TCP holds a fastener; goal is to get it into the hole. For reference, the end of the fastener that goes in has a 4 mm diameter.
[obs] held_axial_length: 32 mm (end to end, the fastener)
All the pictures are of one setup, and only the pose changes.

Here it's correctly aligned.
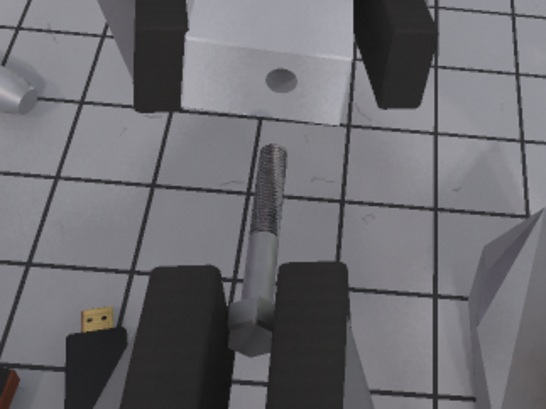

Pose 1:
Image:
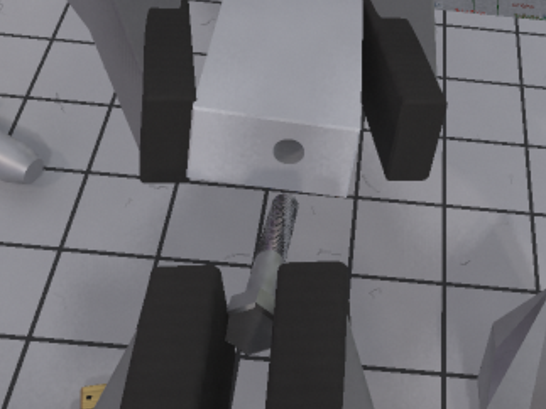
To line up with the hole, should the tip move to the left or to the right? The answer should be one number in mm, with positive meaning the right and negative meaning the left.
0
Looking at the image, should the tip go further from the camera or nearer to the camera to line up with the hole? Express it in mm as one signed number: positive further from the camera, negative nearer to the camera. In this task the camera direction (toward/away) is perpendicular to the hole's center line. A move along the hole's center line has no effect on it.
-1
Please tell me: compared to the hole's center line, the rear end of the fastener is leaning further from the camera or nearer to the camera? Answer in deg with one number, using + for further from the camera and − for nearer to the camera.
-14

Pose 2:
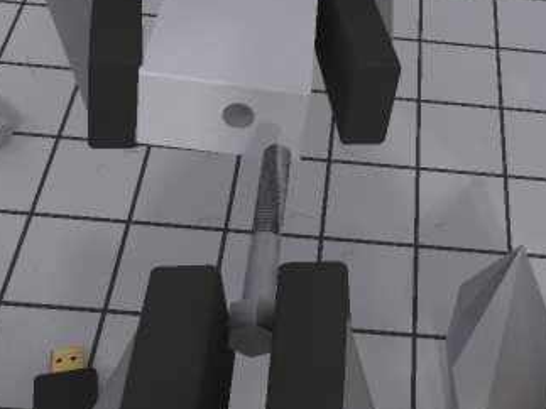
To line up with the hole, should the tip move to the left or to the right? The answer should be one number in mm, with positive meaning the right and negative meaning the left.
-6
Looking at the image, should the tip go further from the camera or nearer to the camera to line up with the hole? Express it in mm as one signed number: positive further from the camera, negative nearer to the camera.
3
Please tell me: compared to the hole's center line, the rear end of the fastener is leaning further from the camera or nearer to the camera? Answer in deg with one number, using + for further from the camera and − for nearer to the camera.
2

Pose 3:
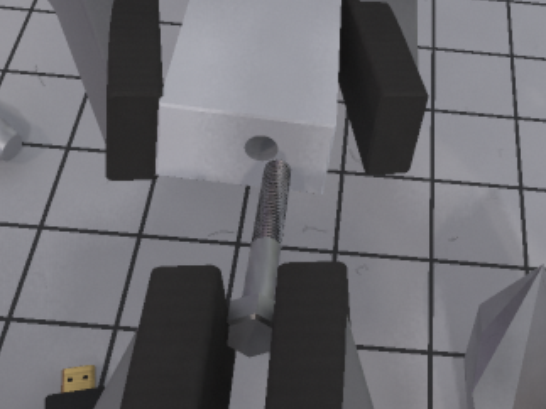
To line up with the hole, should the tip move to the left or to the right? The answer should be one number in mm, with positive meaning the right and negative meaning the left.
-3
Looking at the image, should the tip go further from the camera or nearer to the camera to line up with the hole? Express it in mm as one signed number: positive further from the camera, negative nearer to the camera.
1
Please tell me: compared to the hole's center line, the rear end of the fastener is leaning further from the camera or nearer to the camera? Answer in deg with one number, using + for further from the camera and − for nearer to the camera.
-5

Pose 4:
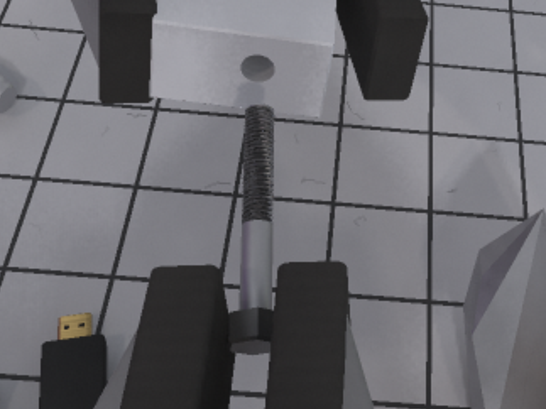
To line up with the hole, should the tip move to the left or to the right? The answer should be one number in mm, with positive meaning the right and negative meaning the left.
-1
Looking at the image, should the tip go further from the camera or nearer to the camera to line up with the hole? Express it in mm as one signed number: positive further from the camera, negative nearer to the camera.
1
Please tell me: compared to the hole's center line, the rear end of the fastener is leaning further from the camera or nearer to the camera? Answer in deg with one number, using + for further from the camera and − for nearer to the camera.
20

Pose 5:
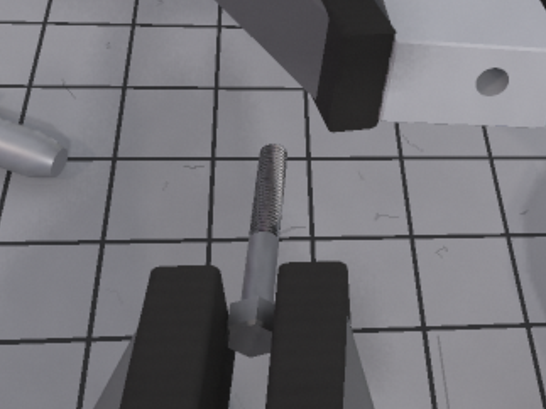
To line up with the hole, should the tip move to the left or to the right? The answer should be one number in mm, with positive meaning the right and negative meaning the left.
33
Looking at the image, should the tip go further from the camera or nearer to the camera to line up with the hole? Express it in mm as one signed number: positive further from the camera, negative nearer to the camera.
-1
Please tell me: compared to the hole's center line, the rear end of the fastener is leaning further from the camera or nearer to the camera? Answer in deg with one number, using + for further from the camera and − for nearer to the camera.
2

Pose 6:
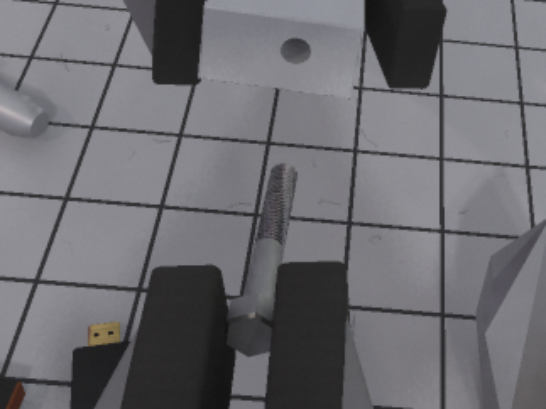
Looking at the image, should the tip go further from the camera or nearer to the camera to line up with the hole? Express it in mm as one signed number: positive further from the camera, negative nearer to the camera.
-6
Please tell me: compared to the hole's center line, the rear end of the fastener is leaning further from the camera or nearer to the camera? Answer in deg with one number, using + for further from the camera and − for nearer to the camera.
-3

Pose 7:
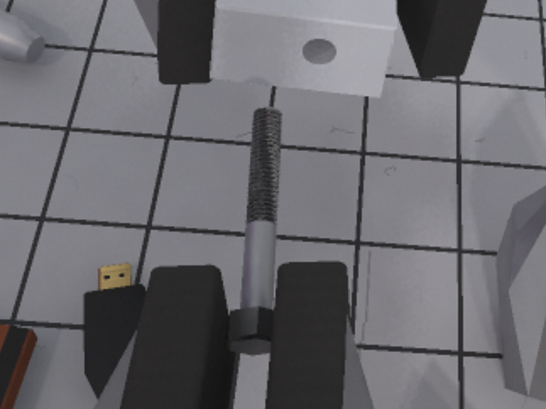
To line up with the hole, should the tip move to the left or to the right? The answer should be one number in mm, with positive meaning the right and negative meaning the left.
7
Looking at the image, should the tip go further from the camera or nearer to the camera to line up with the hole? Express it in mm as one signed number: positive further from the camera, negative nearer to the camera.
-2
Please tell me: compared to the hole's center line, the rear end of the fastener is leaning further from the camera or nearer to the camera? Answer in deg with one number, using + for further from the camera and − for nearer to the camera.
14
